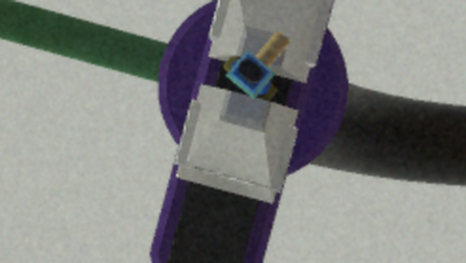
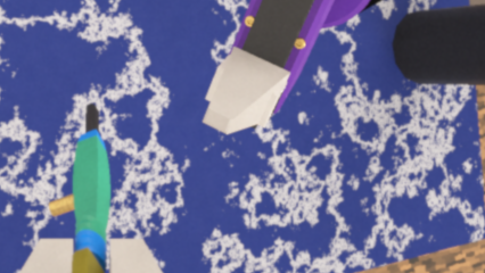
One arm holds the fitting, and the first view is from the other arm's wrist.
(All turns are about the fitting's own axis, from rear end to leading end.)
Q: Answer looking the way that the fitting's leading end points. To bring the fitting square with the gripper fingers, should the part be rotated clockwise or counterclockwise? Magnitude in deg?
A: 25° clockwise
